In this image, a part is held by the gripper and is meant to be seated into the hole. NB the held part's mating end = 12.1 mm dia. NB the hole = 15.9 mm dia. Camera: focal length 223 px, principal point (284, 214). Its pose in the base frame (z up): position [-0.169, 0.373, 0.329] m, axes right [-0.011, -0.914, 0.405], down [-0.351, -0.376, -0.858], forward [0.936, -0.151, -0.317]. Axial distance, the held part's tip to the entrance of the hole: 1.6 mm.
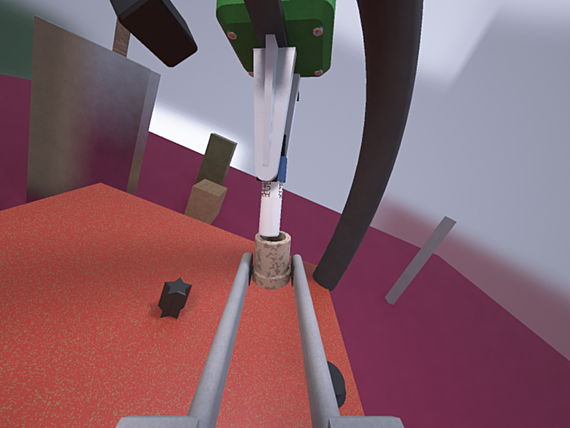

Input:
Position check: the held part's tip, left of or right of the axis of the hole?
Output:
left
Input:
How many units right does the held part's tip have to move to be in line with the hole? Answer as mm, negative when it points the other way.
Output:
3
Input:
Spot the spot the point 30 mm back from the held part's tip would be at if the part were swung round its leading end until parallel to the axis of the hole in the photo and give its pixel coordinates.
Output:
(270, 185)
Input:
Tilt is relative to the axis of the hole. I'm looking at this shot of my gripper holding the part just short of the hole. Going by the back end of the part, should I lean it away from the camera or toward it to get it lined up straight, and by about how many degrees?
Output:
Toward the camera, 15°
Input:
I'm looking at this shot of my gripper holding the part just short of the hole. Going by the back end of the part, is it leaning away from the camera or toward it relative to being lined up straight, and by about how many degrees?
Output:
Away from the camera, 15°
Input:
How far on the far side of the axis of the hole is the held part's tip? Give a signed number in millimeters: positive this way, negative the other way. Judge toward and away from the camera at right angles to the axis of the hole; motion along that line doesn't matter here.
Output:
-2
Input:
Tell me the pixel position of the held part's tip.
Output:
(268, 235)
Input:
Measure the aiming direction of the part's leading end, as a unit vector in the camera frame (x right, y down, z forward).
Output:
[-0.08, 1.00, 0.04]
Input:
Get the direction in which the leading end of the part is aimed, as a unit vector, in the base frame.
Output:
[-0.31, -0.31, -0.90]
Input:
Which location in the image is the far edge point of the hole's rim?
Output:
(273, 231)
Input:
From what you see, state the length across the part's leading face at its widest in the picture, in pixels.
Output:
18 px
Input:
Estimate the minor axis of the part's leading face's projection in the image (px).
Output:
3 px
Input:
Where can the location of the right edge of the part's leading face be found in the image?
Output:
(277, 235)
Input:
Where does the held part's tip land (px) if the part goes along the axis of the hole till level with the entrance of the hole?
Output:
(268, 237)
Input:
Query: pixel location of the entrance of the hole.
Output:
(273, 236)
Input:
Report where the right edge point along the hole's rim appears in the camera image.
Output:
(286, 236)
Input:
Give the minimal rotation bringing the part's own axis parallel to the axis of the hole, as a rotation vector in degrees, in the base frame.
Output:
[-1, -14, 5]
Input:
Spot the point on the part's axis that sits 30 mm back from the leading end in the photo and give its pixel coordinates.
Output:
(272, 184)
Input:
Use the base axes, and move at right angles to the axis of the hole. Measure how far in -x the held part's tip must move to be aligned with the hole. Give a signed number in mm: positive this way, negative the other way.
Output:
-2
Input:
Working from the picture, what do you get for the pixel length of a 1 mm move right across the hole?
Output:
1.6
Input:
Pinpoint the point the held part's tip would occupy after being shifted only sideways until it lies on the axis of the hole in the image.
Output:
(273, 233)
